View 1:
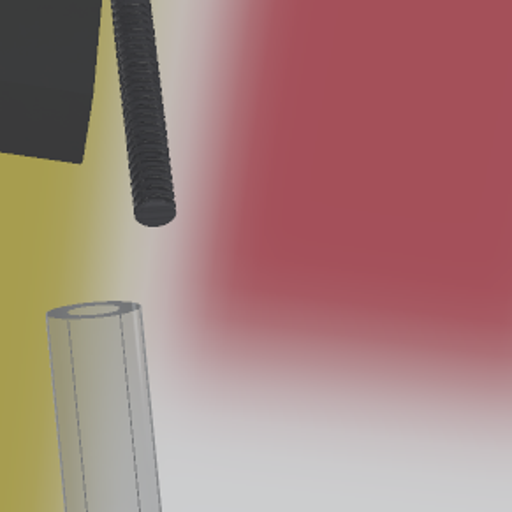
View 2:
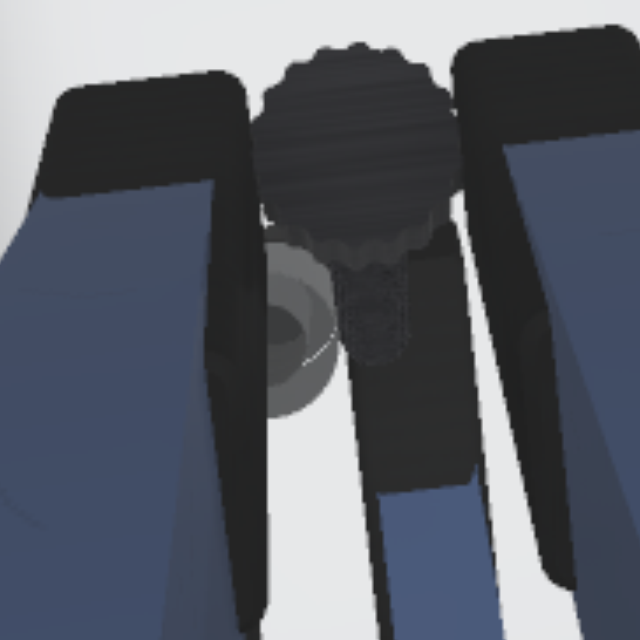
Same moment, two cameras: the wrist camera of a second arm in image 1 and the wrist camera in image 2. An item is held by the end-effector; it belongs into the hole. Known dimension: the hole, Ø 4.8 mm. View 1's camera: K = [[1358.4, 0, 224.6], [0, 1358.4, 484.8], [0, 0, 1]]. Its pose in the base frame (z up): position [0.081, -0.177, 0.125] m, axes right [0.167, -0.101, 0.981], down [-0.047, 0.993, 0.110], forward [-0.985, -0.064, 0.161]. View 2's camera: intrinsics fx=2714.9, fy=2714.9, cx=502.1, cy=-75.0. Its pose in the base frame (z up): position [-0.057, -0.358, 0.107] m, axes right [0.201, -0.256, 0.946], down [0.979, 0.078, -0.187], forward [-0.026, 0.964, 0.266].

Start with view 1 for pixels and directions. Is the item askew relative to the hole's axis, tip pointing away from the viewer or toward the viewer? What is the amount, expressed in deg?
21° toward
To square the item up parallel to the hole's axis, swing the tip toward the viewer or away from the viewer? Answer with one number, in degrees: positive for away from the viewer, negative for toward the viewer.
21
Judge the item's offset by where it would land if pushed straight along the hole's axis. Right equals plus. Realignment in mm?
-6.4 mm
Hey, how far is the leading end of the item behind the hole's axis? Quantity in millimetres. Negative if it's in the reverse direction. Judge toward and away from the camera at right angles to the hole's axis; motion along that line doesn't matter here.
1.1
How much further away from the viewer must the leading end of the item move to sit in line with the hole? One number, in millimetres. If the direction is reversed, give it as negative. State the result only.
-1.1
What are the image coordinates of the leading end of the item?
[155, 216]
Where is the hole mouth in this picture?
[93, 310]
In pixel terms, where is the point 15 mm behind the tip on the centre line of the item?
[140, 83]
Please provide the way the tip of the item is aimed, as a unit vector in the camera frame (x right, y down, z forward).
[0.12, 0.92, -0.38]
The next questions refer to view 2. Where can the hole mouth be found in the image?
[265, 345]
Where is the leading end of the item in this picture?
[374, 332]
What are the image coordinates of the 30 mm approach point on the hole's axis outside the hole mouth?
[247, 418]
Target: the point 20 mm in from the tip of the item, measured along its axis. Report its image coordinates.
[364, 230]
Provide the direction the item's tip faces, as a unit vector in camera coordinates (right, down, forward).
[-0.02, 0.39, 0.92]
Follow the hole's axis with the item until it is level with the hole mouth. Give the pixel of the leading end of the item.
[373, 317]
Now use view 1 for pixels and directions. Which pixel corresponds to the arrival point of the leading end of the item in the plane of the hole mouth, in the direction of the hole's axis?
[164, 305]
